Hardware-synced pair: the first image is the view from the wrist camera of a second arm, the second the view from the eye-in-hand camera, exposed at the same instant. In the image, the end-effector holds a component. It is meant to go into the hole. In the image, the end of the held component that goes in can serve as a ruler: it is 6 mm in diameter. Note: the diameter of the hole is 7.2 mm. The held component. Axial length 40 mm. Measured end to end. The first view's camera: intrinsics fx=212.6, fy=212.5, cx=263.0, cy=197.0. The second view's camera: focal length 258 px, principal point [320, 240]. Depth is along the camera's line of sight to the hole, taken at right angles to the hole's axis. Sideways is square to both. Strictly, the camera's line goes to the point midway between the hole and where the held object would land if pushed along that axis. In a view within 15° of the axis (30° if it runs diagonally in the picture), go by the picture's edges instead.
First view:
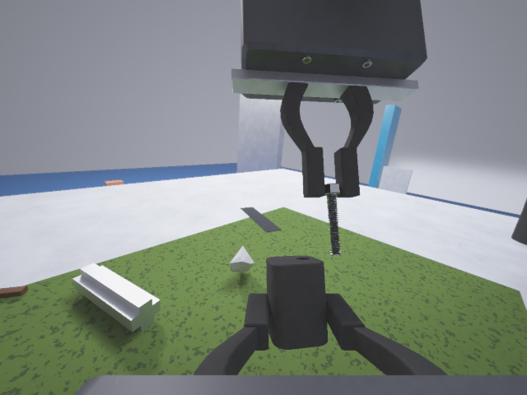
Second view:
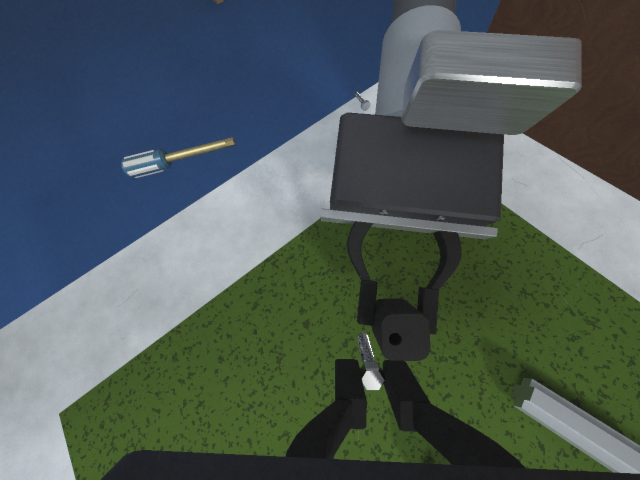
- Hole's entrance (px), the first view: [303, 258]
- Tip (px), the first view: [336, 254]
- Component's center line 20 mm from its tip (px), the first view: [333, 218]
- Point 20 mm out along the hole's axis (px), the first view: [301, 221]
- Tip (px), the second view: [362, 337]
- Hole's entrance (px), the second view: [395, 339]
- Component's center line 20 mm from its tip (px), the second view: [366, 355]
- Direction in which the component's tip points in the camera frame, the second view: [0.06, -0.07, 1.00]
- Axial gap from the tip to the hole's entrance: 1.6 mm
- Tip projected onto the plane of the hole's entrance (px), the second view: [362, 336]
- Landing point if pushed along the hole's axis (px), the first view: [336, 257]
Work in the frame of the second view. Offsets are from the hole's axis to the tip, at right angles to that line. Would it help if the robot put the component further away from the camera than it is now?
Yes
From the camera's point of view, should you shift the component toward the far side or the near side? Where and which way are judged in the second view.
The far side
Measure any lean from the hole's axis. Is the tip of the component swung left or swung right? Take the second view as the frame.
It's swung right.
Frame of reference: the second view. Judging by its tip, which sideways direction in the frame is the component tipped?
Right
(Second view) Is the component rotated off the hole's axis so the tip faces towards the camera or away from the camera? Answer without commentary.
Towards
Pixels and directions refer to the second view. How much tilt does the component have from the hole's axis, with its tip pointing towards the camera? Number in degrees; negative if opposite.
3
